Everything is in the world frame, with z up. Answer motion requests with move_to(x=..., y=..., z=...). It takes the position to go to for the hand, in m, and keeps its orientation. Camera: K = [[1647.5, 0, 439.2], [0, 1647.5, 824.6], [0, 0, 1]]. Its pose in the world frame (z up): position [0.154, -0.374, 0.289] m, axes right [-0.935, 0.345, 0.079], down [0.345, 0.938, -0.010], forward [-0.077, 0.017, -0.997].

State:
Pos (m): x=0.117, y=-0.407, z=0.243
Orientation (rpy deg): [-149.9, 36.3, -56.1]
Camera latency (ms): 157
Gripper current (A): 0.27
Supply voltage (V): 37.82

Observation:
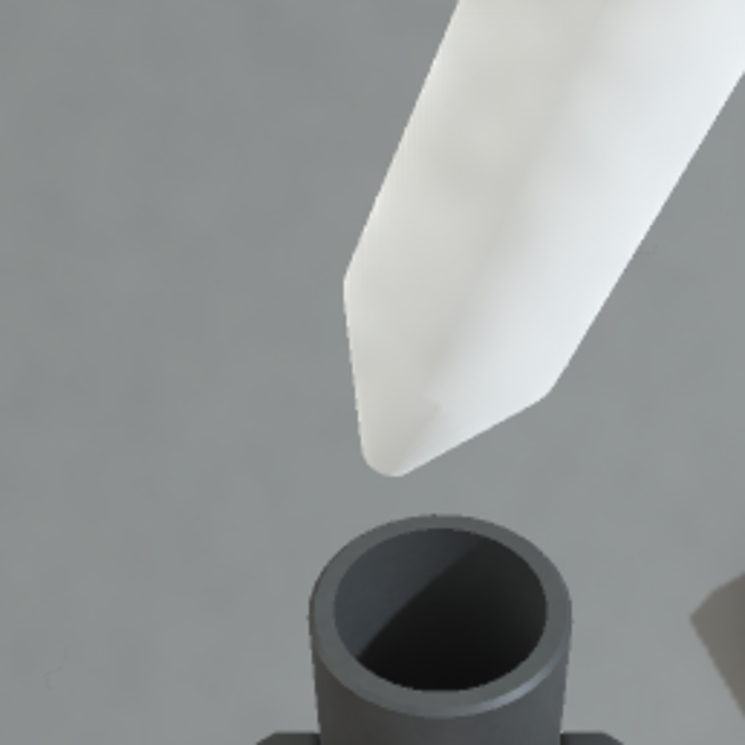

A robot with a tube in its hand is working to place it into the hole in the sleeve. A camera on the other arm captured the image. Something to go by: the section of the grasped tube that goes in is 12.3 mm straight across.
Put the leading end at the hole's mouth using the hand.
move_to(x=0.116, y=-0.399, z=0.234)
